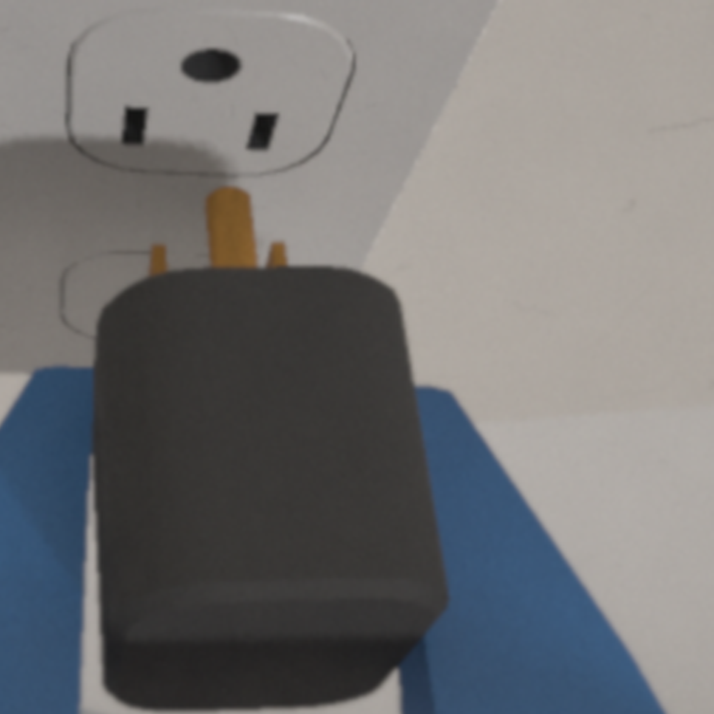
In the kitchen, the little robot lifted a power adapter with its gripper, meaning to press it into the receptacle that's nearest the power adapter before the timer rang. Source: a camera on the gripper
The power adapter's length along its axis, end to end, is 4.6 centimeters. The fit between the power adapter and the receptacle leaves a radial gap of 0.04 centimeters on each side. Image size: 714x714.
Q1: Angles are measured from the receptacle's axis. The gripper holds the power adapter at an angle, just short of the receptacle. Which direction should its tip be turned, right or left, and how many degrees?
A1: Right, 4.9 degrees
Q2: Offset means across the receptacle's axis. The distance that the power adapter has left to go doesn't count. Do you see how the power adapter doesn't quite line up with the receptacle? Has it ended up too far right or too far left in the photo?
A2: It's ended up too far right.
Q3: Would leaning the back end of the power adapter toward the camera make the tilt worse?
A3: Yes
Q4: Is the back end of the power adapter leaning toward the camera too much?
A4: Yes
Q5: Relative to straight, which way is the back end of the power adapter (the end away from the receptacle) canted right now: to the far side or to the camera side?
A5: Camera side
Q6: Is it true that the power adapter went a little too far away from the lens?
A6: Yes
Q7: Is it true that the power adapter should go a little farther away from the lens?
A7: No
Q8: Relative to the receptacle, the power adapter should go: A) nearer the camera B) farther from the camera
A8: A
